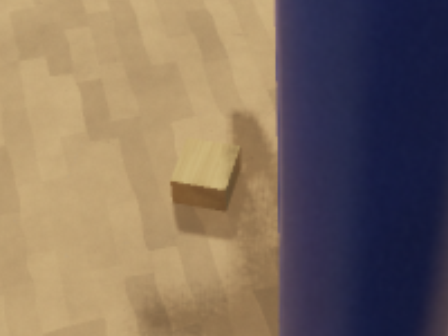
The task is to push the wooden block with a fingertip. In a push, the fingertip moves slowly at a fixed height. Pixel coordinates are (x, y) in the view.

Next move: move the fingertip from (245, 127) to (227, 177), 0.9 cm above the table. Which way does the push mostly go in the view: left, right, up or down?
down

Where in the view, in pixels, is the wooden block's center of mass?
(206, 174)

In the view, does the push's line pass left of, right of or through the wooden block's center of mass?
Right of it

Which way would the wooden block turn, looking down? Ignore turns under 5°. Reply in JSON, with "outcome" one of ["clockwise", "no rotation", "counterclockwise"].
{"outcome": "clockwise"}
